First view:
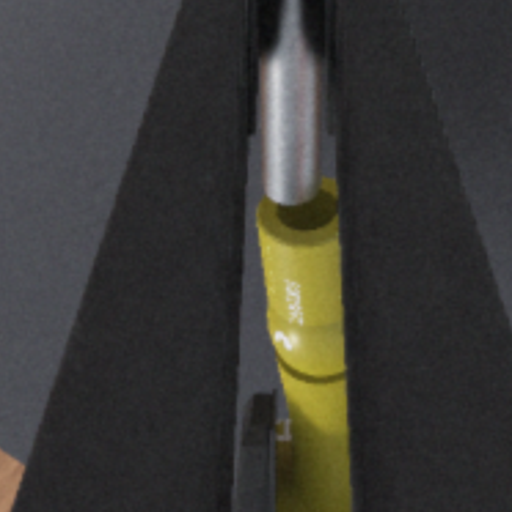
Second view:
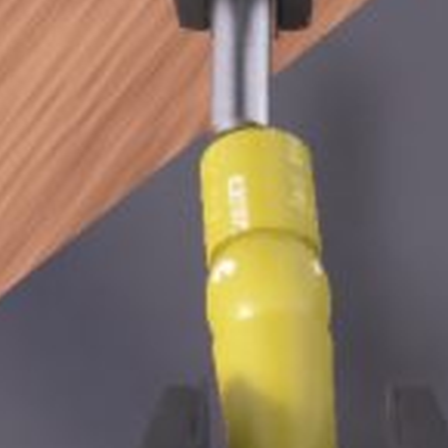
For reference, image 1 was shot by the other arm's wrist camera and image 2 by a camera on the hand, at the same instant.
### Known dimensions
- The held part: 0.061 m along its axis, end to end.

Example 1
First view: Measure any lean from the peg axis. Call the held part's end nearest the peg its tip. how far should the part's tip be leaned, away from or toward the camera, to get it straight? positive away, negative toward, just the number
-7°

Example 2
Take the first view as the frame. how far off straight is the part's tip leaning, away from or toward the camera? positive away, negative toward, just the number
+7°

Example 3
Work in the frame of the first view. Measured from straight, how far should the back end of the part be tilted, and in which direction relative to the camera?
7°, away from the camera

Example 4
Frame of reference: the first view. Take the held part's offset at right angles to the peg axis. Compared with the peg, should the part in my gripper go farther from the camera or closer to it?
It should go farther from the camera.

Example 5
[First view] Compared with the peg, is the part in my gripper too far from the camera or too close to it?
It's too close to the camera.

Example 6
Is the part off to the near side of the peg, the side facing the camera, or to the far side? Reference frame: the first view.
near

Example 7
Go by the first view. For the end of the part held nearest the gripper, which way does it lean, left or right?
right

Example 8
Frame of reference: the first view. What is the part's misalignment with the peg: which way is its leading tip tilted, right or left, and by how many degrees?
Left, 5 degrees

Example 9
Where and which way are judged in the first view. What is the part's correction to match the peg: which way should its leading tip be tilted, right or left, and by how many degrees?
Right, 5 degrees

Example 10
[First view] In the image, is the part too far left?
No
